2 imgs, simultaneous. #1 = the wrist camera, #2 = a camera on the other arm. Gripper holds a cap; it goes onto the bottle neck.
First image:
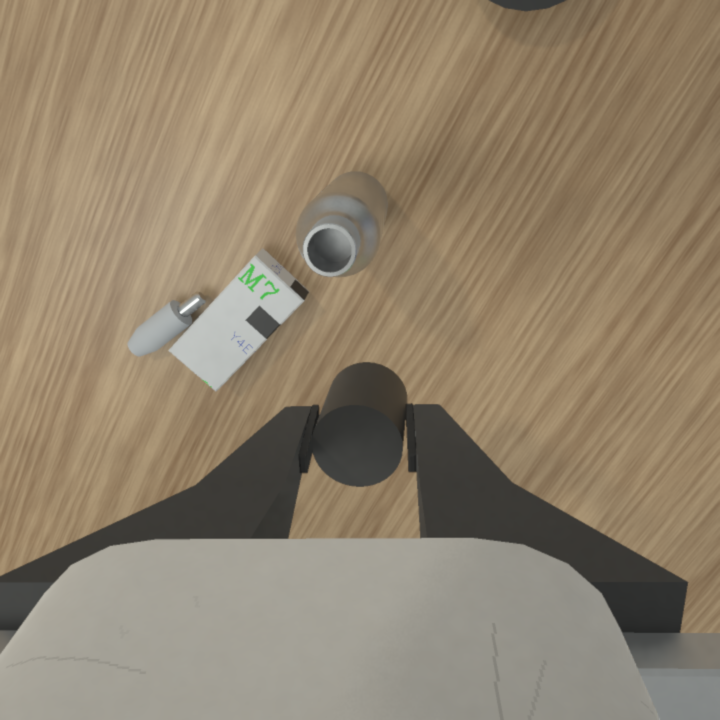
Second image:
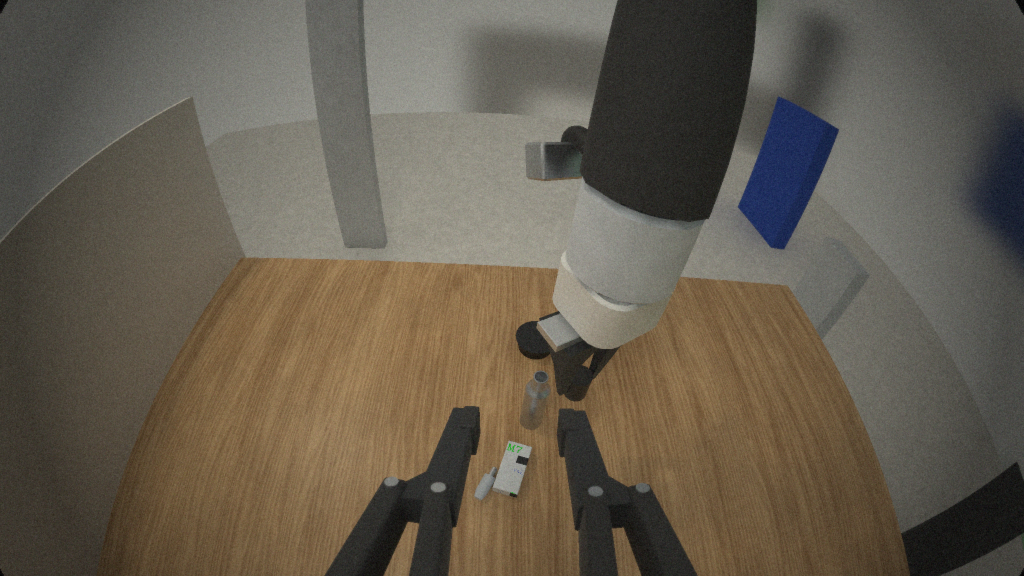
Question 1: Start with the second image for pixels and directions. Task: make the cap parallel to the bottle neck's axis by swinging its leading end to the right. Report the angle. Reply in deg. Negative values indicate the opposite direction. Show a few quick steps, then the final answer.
Leading end at (574, 391)
20 mm back along its center line: (579, 378)
If it were straight, that would be at (580, 378)
The difference has a component of 0.5 px to the left
At about 1.3 px/mm, that's 0.5 / 1.3 = 0.4 mm
Its tail end leans asin(0.4 / 20) = 1° that way, so its leading end points to the right
Answer: -1

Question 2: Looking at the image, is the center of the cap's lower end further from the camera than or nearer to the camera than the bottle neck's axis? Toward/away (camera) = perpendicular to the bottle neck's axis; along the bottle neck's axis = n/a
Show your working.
The second image: leading end at (574, 391), bottle neck at (541, 376)
The first image: leading end at (368, 398), bottle neck at (329, 250)
Let g be the gap along the axis, d the offset away from the second image's camera, and s the offset to the right in the second image
s ≈ 30.7 mm
In the second image it looks -5.7 mm out along the axis: 0.56 g + 0.83 d - 0.07 s = -5.7
In the first image it looks 25.7 mm out along the axis: 0.22 g - 0.94 d + 0.27 s = 25.7
Solving: g = 15.7 mm, d = -14.9 mm
Answer: Nearer

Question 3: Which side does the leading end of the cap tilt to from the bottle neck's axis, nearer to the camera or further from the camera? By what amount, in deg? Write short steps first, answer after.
If it were straight, the cap would be seen about 33° from end-on
It's seen about 31° from end-on
Its tail end leans 33 - 31 = 2° nearer to the camera, so its leading end points further from the camera
Answer: Further, 2°
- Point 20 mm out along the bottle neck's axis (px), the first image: (319, 268)
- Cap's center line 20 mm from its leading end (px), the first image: (359, 436)
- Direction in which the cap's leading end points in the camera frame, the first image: [0.11, -0.35, 0.93]
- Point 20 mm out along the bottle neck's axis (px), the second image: (544, 363)
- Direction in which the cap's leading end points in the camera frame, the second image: [-0.04, 0.71, 0.70]
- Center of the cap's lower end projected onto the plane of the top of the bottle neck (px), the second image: (571, 400)
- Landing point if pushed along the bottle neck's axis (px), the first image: (371, 374)

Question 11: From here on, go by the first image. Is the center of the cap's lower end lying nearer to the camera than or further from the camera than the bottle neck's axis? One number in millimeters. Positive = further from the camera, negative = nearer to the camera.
28.4
